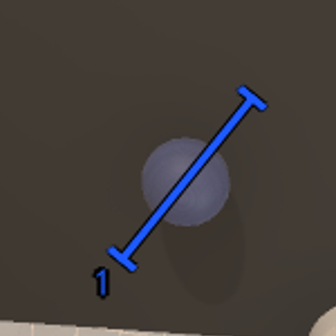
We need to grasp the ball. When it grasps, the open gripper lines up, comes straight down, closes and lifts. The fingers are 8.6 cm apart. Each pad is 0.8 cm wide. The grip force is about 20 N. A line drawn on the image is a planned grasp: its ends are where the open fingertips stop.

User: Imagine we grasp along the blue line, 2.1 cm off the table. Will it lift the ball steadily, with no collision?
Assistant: Yes.
